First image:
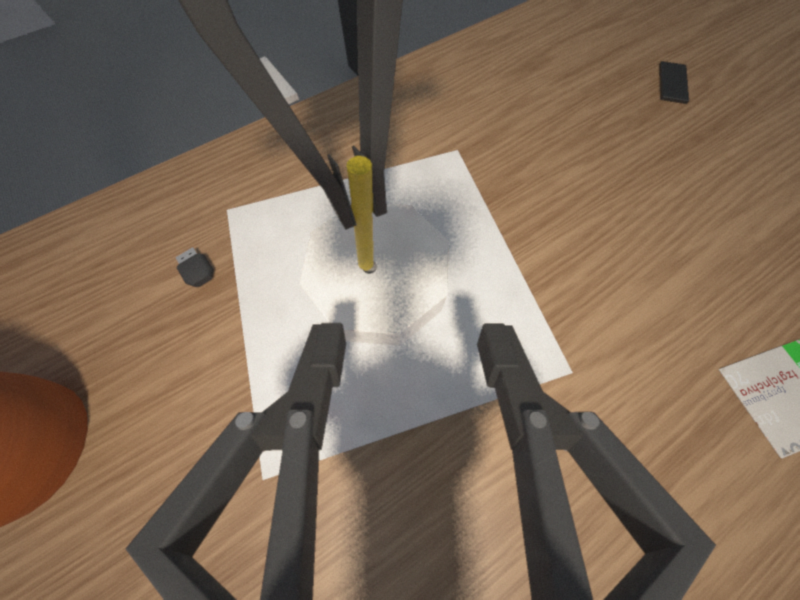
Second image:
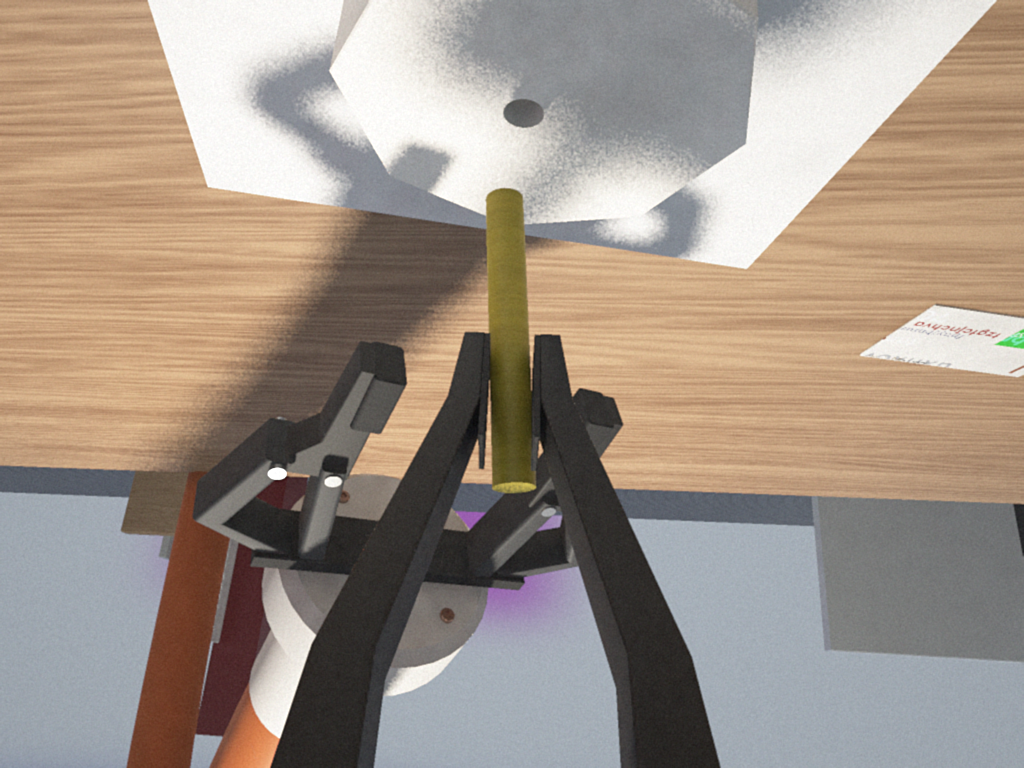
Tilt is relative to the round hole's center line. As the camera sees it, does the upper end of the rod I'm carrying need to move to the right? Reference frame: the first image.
No

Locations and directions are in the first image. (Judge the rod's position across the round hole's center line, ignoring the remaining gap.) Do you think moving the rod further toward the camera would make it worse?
Yes

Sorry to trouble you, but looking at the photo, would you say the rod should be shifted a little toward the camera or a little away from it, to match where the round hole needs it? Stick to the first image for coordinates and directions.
away
